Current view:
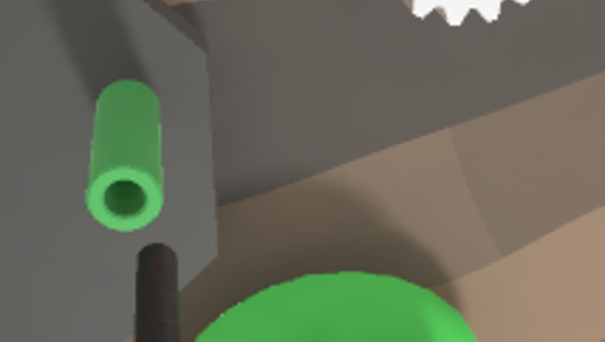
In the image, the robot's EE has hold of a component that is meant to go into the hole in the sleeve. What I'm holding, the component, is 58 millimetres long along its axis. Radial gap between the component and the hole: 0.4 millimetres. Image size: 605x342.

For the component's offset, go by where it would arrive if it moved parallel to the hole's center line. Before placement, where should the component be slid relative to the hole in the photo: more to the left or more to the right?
It should be slid more to the left.
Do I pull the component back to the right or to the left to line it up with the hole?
left
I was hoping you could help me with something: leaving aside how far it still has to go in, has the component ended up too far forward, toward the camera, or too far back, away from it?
forward
